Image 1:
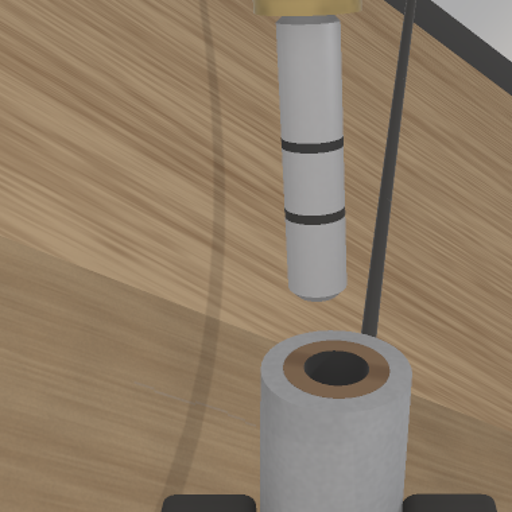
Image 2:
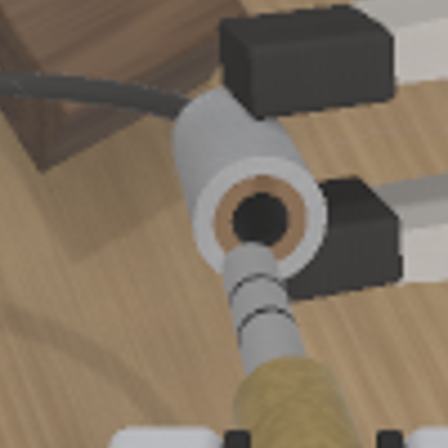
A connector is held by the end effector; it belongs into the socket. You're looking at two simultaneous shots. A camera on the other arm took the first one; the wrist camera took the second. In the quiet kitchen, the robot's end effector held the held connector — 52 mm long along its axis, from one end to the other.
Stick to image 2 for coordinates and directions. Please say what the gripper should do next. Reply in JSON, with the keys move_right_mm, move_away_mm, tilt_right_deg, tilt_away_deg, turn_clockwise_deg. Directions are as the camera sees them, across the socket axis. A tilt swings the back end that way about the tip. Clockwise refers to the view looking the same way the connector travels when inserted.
{"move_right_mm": 3.3, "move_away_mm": -1.4, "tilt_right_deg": 2, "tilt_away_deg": -3, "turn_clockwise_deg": 0}
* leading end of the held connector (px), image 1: [317, 292]
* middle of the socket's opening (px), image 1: [336, 367]
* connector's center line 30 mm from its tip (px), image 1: [307, 11]
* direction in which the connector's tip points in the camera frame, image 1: [0.03, 0.96, 0.28]
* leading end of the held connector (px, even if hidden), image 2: [248, 264]
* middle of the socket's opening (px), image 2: [260, 220]
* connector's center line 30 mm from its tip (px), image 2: [288, 407]
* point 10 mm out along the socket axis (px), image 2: [273, 251]
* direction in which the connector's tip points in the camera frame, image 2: [-0.17, -0.21, 0.96]
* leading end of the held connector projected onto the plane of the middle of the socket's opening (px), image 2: [239, 241]
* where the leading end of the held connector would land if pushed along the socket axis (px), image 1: [316, 353]
